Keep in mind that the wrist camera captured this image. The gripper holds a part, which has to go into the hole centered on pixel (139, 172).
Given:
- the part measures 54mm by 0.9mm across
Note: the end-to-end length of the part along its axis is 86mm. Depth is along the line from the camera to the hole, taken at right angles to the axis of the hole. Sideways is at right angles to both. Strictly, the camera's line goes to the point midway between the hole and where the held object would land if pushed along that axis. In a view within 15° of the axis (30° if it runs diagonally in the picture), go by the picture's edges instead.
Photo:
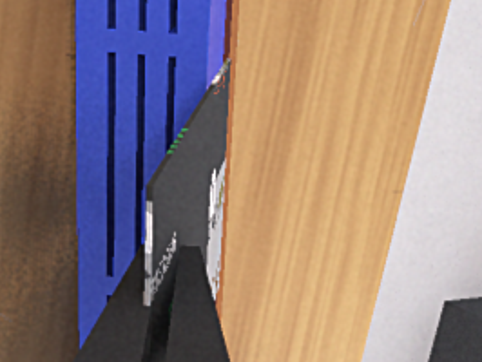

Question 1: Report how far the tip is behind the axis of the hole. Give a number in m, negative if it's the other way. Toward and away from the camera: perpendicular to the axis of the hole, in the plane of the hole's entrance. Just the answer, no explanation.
-0.009

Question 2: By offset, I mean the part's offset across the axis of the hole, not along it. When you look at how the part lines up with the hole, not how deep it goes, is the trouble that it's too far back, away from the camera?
No

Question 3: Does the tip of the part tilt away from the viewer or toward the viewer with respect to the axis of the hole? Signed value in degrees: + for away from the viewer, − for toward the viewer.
-2

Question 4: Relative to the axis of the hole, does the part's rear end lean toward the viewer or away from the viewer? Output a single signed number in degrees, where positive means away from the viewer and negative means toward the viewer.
+2

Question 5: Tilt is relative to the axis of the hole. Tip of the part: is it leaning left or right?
Right.

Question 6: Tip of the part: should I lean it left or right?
Left.
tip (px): (222, 178)
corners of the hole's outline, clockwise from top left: (137, 57), (145, 58), (140, 276), (134, 276)
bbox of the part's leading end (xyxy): [215, 65, 230, 281]
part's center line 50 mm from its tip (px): (186, 265)
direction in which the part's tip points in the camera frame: [0.12, -0.41, 0.91]
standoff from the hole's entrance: 0.007 m
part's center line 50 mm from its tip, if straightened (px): (198, 260)
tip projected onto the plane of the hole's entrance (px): (225, 169)
